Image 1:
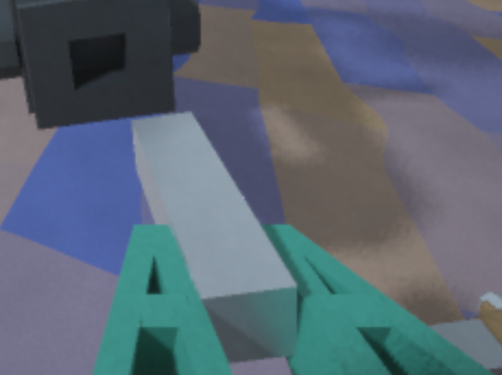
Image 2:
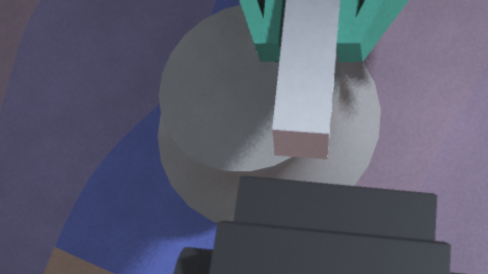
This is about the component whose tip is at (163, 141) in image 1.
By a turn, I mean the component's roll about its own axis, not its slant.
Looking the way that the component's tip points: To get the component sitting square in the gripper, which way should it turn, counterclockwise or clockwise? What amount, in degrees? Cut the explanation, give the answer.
Clockwise, 8.7 degrees
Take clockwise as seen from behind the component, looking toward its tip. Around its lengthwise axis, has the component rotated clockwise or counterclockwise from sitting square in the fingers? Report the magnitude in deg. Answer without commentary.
Counterclockwise, 8.7 degrees
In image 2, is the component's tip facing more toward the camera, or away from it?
Toward
